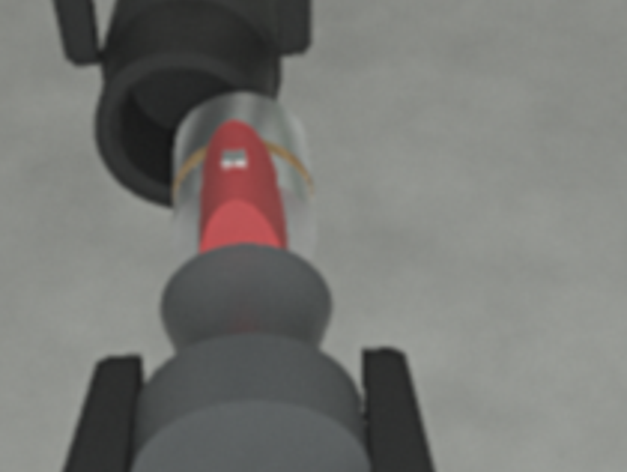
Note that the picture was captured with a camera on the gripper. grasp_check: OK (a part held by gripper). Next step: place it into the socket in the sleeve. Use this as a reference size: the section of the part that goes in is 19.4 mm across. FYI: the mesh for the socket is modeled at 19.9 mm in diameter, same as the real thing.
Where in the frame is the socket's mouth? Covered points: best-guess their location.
(183,134)

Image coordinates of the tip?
(241,147)

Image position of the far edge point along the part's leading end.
(236,198)

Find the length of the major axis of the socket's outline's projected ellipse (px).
134 px

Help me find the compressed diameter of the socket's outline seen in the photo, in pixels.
117 px

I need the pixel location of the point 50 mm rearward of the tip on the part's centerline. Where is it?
(248,383)

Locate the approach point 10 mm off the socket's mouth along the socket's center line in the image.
(179,167)

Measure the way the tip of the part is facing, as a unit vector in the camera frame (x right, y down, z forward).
[-0.08, -0.64, 0.76]

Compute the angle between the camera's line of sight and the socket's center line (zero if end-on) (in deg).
28°

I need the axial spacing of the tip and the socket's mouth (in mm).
3.6 mm

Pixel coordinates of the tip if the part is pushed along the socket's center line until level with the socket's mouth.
(242,135)

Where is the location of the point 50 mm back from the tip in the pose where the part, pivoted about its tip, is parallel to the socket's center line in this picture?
(231,357)

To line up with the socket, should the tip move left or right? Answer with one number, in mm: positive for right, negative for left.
-8.7

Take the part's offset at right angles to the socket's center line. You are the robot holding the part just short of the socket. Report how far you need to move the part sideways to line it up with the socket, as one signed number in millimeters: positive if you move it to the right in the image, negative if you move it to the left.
-8.7 mm

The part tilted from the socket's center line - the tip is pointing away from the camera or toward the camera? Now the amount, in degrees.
toward, 4°

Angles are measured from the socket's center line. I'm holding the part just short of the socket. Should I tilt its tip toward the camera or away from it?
Away from the camera.

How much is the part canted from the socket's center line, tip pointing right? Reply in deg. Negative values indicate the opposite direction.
-3

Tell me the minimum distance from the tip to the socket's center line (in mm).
8.8 mm
